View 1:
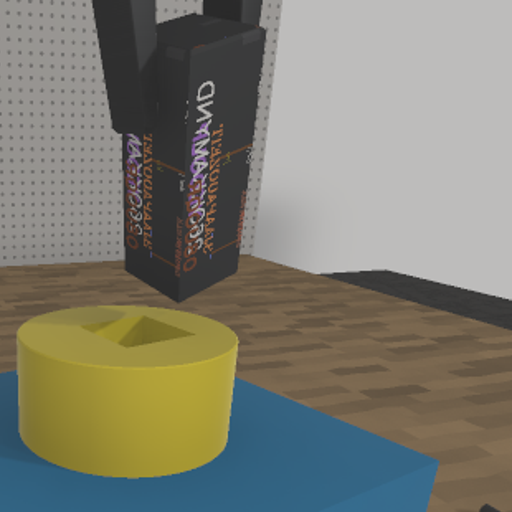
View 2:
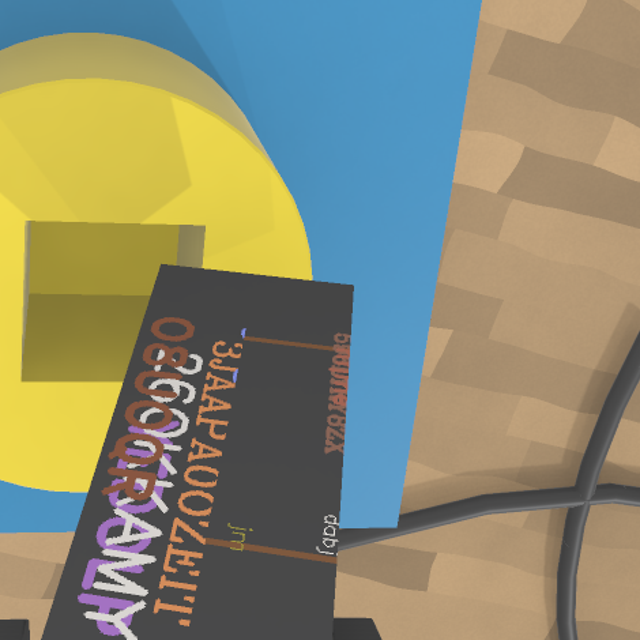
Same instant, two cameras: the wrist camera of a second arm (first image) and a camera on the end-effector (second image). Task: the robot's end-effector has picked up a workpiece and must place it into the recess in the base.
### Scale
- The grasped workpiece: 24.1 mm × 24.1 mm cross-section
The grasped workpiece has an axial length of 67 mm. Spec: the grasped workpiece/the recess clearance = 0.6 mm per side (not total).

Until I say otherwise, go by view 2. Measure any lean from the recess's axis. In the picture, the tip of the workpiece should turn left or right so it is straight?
left
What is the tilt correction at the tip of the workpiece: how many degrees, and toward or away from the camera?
12° away from the camera
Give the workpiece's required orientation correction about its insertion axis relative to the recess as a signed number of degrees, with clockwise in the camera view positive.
4°
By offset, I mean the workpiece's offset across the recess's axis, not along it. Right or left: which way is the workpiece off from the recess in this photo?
It's off to the right.
